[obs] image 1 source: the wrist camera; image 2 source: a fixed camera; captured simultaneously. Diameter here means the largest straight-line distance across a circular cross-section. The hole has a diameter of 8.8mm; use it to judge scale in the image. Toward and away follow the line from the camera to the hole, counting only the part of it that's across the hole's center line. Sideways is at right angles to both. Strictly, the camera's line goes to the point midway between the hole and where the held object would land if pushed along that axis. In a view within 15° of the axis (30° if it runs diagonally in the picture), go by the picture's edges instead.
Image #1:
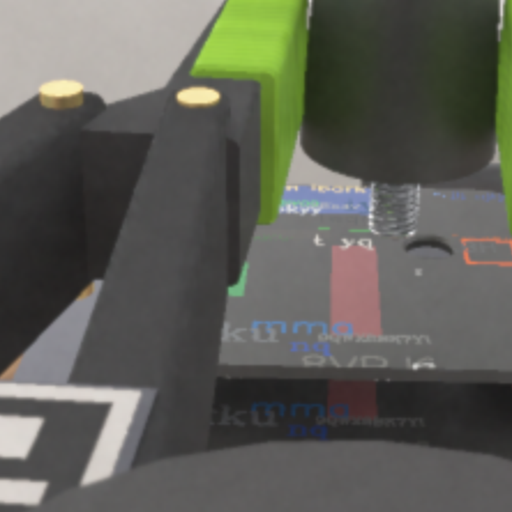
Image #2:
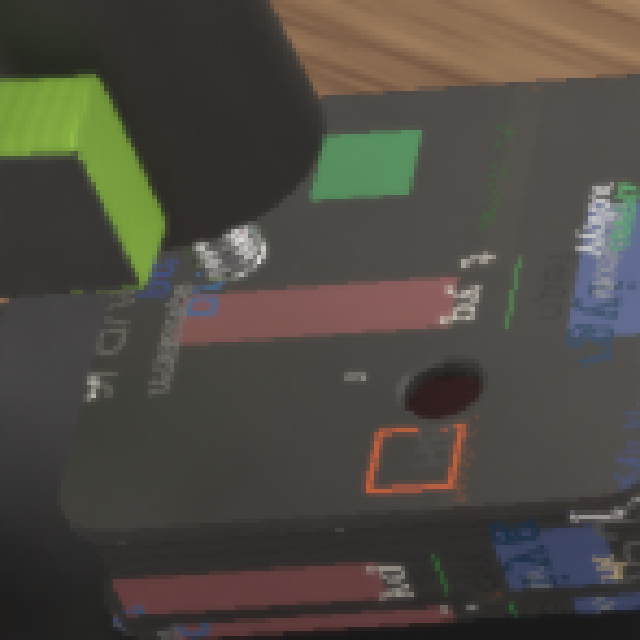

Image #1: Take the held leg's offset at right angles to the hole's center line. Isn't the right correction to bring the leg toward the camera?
No

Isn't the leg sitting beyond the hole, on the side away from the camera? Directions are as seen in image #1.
No

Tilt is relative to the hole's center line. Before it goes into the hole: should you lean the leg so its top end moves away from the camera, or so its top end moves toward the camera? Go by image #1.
away

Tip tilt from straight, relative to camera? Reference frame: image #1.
2° away from the camera.

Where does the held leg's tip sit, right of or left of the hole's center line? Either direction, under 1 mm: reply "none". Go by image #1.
left
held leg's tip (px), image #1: (392, 228)
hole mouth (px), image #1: (429, 247)
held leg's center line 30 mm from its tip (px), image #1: (402, 56)
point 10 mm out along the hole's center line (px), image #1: (432, 197)
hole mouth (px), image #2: (440, 387)
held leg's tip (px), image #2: (231, 258)
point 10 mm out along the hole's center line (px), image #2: (417, 322)
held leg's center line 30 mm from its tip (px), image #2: (138, 52)
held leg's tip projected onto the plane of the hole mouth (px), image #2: (267, 348)
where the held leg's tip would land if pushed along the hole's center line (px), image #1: (388, 302)

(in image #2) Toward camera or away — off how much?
16 mm away from the camera.

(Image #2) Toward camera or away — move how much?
16 mm toward the camera.

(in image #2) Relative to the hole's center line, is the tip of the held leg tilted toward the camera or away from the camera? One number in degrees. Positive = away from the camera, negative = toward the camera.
-1
